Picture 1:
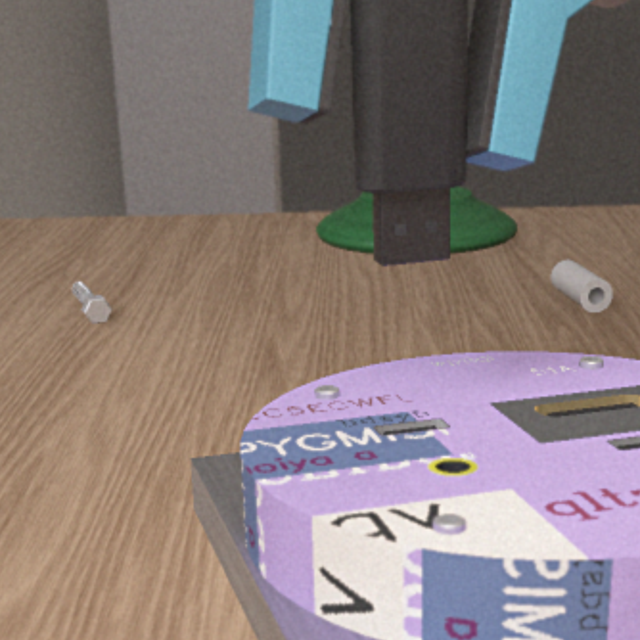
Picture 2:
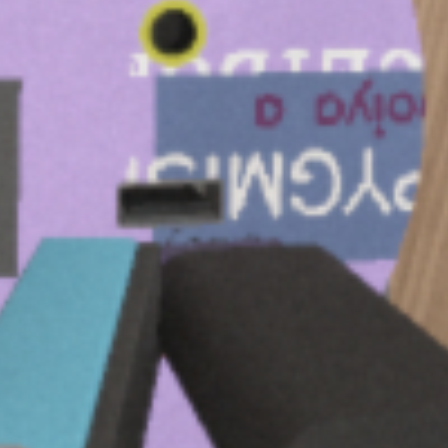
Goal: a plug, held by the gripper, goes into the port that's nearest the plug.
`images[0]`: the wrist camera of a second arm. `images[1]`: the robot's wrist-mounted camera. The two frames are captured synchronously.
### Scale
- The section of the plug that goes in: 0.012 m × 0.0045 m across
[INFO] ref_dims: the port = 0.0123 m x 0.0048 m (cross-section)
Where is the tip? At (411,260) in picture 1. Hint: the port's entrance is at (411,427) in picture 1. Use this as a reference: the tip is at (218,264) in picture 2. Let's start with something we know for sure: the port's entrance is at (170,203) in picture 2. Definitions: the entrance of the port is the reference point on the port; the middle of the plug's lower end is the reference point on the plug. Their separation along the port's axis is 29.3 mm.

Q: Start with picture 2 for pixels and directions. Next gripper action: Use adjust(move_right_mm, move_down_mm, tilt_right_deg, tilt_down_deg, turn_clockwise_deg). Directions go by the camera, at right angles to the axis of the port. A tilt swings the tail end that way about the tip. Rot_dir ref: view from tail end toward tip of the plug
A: adjust(0.0, -0.1, -1, 0, 0)
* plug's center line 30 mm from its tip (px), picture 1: (409,68)
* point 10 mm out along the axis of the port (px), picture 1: (411,372)
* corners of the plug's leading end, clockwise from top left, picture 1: (373,261), (441,254), (450,259), (381,266)
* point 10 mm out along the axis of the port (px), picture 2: (185,221)
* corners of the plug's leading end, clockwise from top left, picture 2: (158,244), (278,237), (278,283), (157,291)
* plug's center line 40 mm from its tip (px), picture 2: (338,404)
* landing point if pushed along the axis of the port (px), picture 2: (170,204)
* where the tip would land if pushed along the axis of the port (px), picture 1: (411,427)
